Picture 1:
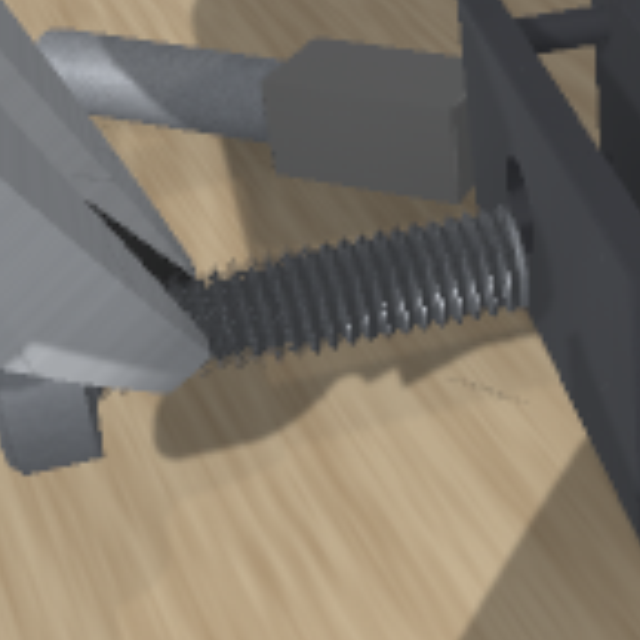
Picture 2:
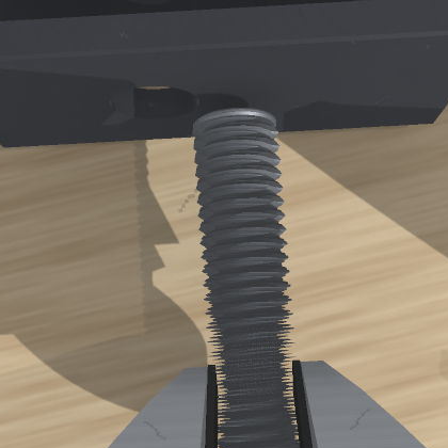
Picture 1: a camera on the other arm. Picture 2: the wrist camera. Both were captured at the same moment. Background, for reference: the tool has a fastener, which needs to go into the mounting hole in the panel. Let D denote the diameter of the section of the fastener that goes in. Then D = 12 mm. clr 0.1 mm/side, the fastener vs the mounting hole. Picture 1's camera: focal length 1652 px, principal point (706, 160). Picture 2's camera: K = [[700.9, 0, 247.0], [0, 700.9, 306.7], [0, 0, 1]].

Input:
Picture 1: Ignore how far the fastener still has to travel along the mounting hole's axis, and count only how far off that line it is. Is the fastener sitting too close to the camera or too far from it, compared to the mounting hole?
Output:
Too close
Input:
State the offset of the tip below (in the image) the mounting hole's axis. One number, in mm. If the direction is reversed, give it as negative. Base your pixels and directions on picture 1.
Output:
+5.6
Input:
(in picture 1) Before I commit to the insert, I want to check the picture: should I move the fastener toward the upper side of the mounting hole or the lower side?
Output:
Move it toward the upper side in the picture.
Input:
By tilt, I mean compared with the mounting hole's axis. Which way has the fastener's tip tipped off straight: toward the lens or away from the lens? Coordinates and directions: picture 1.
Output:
Away from the lens, by 2°.
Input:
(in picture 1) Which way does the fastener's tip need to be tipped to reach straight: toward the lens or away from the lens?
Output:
Toward the lens, by 2°.
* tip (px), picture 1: (515, 257)
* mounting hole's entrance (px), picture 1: (520, 205)
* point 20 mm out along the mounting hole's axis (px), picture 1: (347, 240)
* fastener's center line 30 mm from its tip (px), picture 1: (236, 314)
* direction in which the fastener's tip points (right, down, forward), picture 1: [0.93, -0.18, 0.32]
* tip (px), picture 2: (234, 122)
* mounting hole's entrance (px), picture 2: (154, 103)
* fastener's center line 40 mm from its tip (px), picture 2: (256, 415)
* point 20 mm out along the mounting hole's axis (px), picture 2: (161, 246)
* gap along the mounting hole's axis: 3.4 mm
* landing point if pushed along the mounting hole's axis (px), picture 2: (233, 98)
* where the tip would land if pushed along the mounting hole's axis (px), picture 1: (545, 251)
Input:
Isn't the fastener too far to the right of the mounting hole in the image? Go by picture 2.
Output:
Yes
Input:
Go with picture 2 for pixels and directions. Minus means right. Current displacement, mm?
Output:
-10.8 mm
